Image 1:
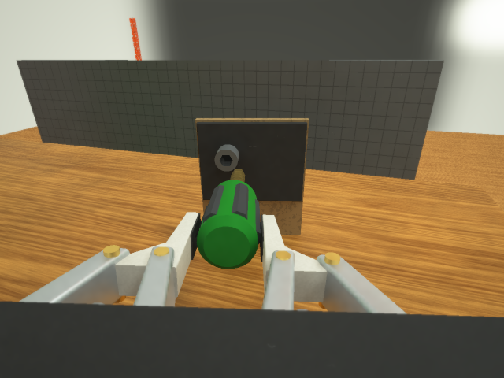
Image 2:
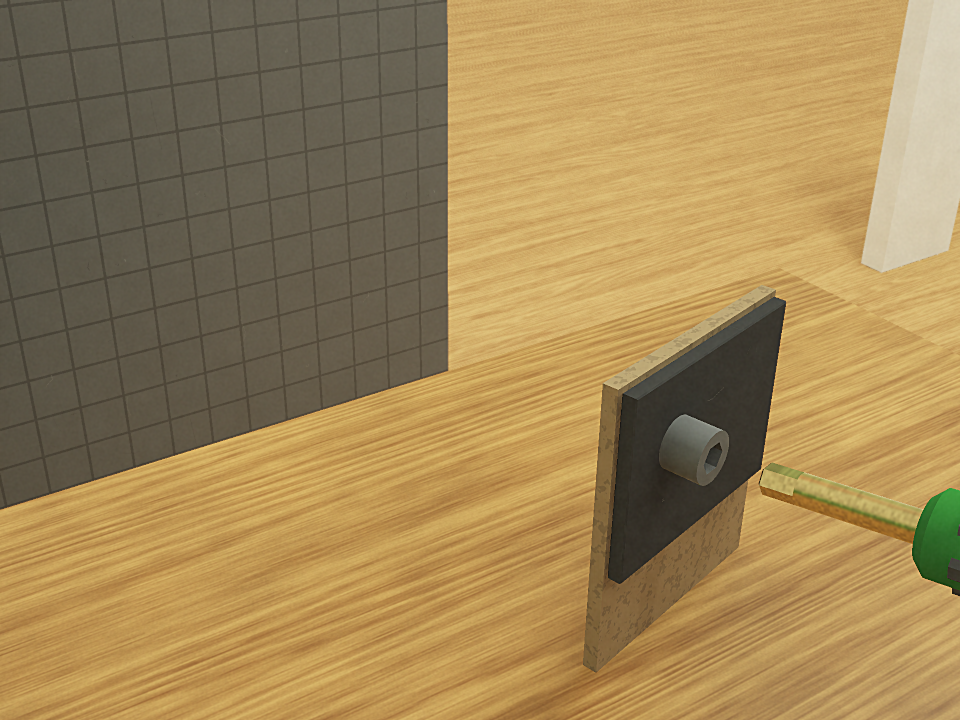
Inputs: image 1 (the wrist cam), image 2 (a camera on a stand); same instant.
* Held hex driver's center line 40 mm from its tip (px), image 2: (914, 525)
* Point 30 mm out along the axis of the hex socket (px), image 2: (816, 503)
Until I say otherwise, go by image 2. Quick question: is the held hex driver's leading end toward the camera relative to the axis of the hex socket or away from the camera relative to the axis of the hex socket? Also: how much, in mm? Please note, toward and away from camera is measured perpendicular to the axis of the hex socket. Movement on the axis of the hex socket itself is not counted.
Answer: Away, 10.6 mm
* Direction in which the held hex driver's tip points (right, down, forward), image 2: [-0.77, -0.23, 0.59]
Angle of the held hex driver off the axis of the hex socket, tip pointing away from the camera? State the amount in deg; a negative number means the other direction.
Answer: 1
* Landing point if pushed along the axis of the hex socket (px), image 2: (728, 461)
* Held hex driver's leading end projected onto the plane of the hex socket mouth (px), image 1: (239, 168)
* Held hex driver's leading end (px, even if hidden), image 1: (238, 174)
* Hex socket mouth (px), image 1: (226, 160)
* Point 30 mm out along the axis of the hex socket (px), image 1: (220, 178)
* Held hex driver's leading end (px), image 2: (765, 477)
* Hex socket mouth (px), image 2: (713, 458)
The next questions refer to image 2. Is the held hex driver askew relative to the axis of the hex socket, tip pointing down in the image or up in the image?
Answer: Down
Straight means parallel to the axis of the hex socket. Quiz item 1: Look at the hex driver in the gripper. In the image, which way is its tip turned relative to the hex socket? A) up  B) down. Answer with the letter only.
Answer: B
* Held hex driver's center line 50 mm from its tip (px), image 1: (233, 204)
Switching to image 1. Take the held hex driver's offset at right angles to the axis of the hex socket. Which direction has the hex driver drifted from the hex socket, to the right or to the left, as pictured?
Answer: It has drifted to the right.
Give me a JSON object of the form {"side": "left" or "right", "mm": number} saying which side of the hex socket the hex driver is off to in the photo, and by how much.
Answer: {"side": "right", "mm": 10.2}
